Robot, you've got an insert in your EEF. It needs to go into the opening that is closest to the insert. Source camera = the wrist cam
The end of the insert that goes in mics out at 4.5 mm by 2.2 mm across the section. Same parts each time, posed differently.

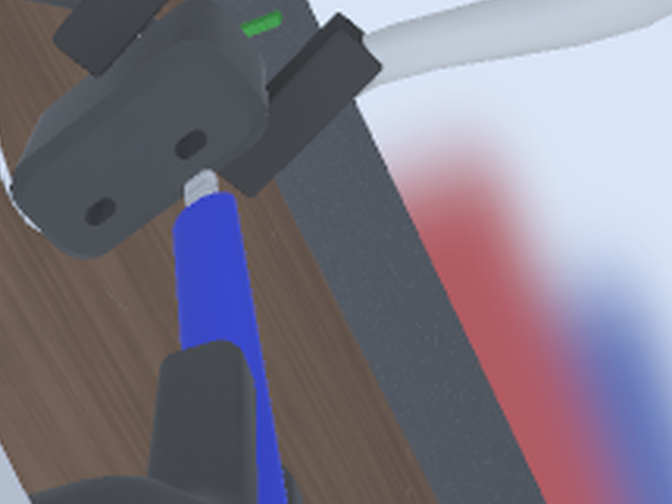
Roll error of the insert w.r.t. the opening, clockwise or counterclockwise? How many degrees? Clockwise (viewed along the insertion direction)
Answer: Counterclockwise, 1.4°
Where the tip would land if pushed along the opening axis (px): [203, 142]
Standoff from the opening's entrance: 11.5 mm

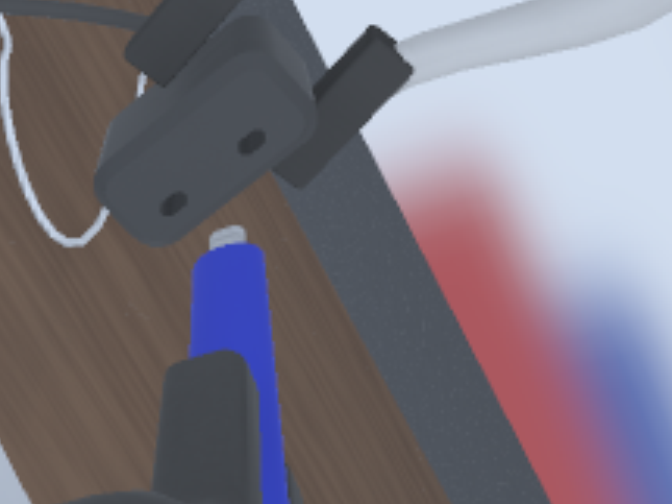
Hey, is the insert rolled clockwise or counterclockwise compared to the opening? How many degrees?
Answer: Clockwise, 21.5°
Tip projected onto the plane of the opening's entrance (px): [226, 139]
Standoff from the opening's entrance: 29.8 mm

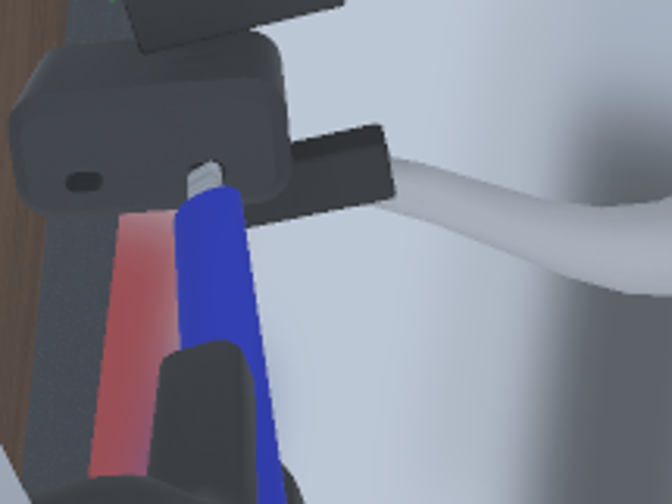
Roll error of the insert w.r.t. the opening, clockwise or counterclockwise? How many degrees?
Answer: Counterclockwise, 27.3°
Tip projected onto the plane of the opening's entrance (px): [205, 149]
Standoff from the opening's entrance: 6.7 mm

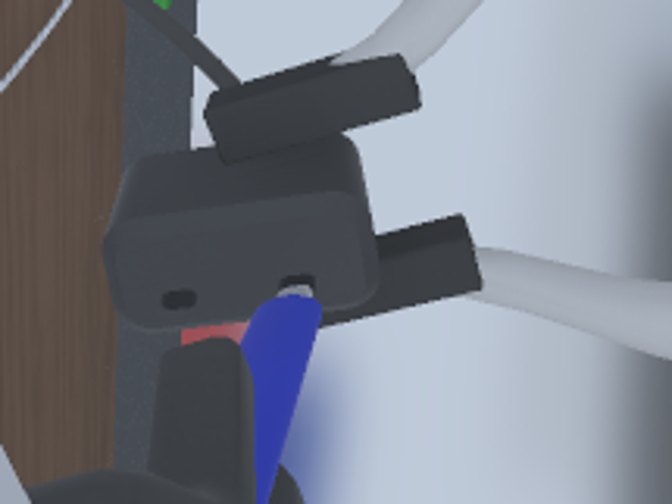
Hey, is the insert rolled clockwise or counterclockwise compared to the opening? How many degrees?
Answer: Counterclockwise, 9.5°
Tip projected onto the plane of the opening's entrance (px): [294, 266]
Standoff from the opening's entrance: 6.5 mm

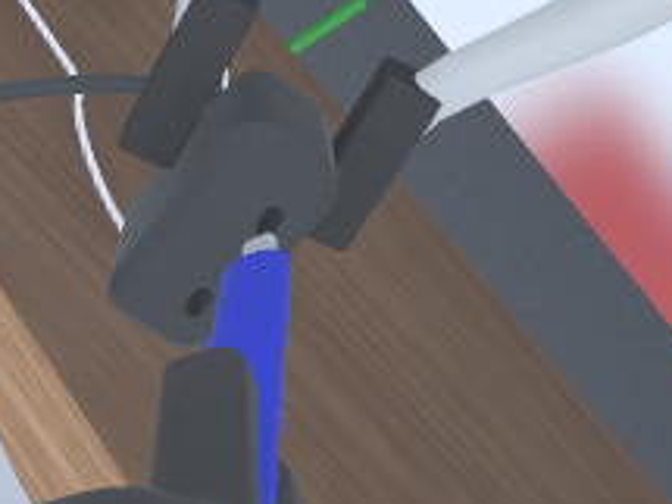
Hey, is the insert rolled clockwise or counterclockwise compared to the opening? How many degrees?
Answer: Clockwise, 25.0°
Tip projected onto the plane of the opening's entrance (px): [260, 203]
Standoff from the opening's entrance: 10.5 mm

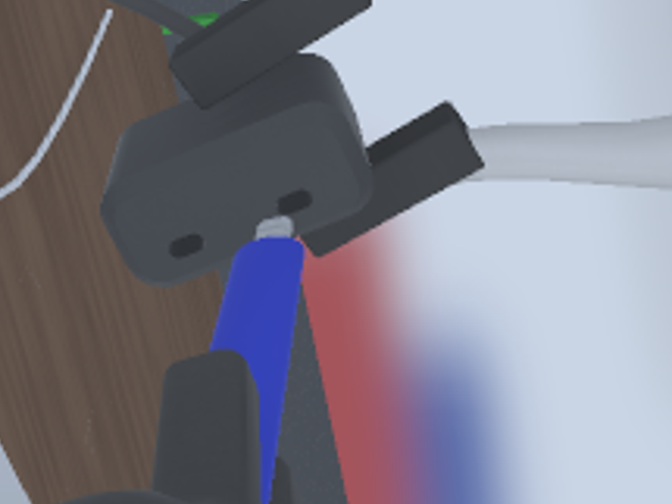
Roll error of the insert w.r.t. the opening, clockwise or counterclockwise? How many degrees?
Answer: Clockwise, 5.3°
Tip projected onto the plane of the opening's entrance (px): [273, 188]
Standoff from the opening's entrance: 9.9 mm

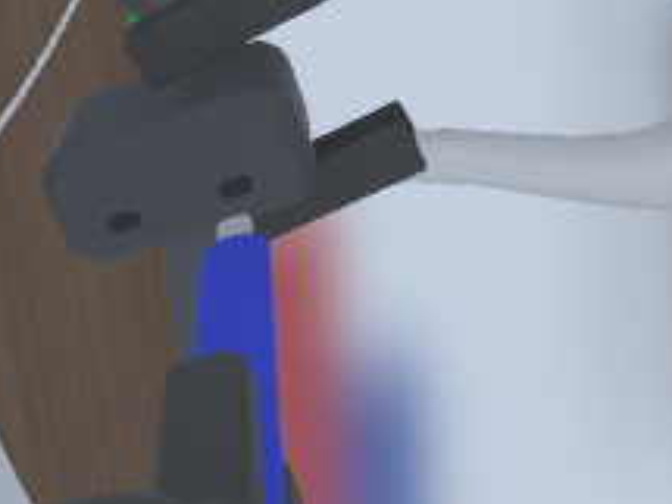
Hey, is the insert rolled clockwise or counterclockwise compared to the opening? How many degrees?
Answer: 0.0°
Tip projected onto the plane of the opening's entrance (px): [235, 187]
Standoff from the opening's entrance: 10.1 mm

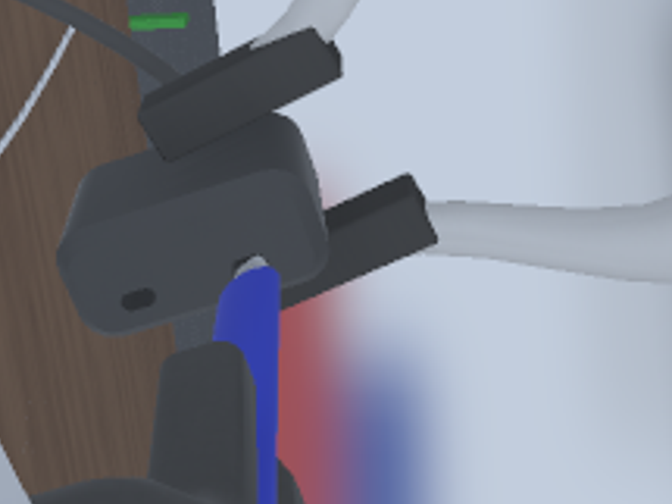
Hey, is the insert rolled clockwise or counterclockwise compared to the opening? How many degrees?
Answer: Counterclockwise, 21.3°
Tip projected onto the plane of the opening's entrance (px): [250, 235]
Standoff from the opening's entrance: 8.4 mm
